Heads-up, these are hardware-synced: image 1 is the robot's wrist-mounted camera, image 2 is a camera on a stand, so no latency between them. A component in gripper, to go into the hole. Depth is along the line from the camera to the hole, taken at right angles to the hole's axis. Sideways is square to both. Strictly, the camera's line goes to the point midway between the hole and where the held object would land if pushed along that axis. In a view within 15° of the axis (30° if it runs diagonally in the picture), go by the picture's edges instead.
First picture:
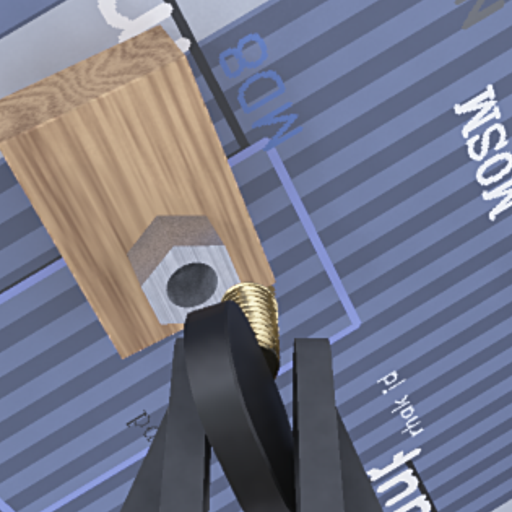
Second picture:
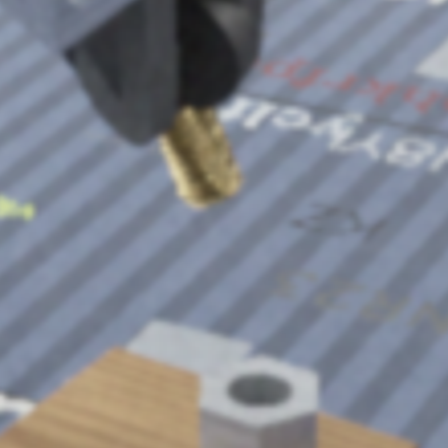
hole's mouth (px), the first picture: (192, 285)
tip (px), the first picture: (248, 306)
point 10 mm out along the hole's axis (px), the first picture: (210, 320)
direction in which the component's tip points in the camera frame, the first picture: [0.01, -0.46, 0.89]
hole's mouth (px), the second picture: (259, 390)
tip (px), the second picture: (213, 188)
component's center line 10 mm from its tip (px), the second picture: (187, 123)
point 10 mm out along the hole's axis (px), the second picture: (261, 320)
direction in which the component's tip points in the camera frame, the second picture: [0.33, 0.69, 0.64]
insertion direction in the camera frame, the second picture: [0.01, 0.82, 0.57]
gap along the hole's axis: 23 mm
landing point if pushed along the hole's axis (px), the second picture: (210, 350)
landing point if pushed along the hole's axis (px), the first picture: (199, 222)
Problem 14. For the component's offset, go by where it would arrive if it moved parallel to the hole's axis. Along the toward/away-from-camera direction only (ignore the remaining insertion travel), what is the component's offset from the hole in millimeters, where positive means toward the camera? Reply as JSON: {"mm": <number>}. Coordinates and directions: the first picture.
{"mm": 10}
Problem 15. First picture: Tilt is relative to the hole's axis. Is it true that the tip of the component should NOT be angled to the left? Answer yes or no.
no
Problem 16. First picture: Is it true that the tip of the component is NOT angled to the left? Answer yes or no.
yes
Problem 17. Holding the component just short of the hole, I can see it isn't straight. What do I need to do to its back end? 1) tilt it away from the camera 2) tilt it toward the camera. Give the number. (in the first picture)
1
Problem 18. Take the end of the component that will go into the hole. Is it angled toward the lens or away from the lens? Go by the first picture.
Away from the lens
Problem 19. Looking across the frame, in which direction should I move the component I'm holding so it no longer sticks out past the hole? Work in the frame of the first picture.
To the left.
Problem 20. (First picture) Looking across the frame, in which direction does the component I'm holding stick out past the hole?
To the right.
